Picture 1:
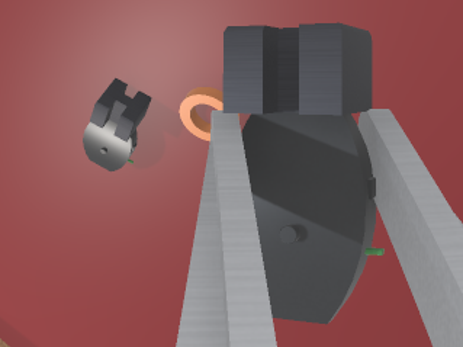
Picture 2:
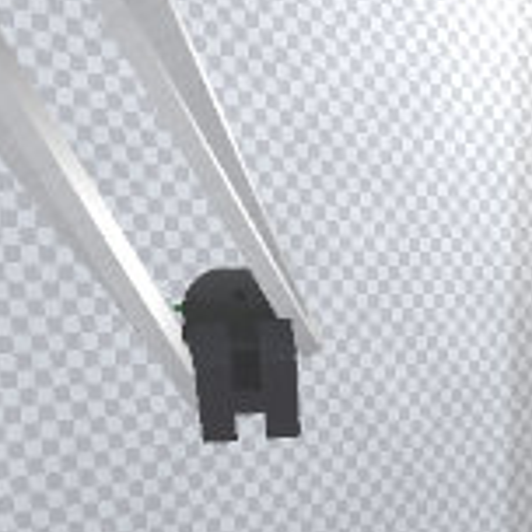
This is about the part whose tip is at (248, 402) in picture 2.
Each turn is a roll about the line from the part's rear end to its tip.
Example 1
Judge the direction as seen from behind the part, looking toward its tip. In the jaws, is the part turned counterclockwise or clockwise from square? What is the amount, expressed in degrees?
28° counterclockwise
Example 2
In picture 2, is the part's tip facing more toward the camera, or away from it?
toward
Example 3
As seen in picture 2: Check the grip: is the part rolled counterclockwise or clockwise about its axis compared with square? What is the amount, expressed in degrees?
28° clockwise
